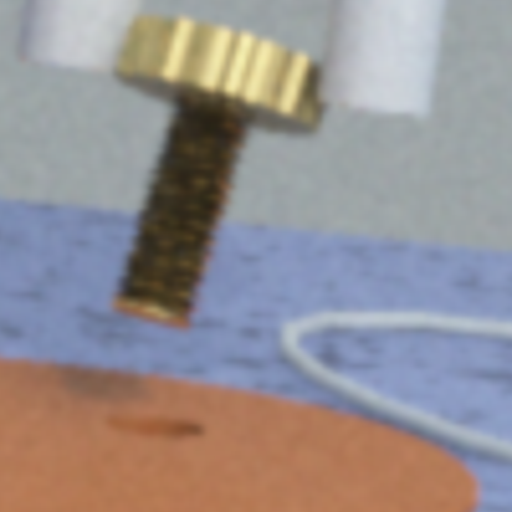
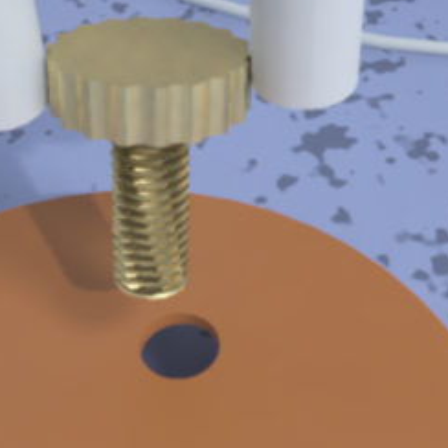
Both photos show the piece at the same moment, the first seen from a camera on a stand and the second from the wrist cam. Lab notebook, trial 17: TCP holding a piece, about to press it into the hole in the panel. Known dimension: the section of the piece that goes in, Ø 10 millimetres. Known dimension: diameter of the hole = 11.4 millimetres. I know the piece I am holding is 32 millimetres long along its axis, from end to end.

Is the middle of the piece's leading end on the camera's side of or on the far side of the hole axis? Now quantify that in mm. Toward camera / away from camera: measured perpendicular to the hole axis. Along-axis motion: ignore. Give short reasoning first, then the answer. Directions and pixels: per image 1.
Image 1: bottom at (149, 318), hole at (154, 426)
Image 2: bottom at (151, 281), hole at (179, 345)
Let g be the gap along the axis, d the offset away from image 1's camera, and s the offset to the right in image 1
s ≈ -2.0 mm
In image 1 it looks 11.9 mm out along the axis: 0.98 g + 0.18 d = 11.9
In image 2 it looks 8.9 mm out along the axis: 0.59 g + 0.78 d + 0.24 s = 8.9
Solving: g = 11.5 mm, d = 3.3 mm
So: Far side, 3.3 mm

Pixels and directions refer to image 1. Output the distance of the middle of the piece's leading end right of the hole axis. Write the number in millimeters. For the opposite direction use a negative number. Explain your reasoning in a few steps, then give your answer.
Bottom at (149, 318), hole at (154, 426)
Gap along the axis ≈ 11.5 mm
Pushed straight in, it lands at (137, 419)
Its miss has a component of 17.7 px left
Scale that way ≈ 9.02 px/mm
Offset = 17.7 / 9.02 = 2.0 mm
So: -2.0

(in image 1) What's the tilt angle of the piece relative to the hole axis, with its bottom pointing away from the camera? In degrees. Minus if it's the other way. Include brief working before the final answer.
If it were straight, the piece would be seen about 81° from end-on
It's seen about 96° from end-on
Its rear end leans 96 - 81 = 15° away from the camera, so its bottom points towards the camera
So: -15

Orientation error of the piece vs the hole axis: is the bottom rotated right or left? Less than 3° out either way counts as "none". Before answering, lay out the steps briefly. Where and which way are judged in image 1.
Bottom at (149, 318)
30 mm back along its center line: (228, 64)
If it were straight, that would be at (181, 54)
The difference has a component of 47.5 px right
At about 8.92 px/mm, that's 47.5 / 8.92 = 5.3 mm
Its rear end leans asin(5.3 / 30) = 10° that way, so its bottom points left
So: Left

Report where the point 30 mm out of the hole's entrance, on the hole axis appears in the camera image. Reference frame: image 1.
(186, 160)

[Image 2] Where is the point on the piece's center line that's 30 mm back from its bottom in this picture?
(149, 65)

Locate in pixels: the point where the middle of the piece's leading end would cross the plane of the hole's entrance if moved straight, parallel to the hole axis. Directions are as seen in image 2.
(157, 332)

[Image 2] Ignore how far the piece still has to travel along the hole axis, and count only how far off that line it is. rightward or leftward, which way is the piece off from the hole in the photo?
leftward
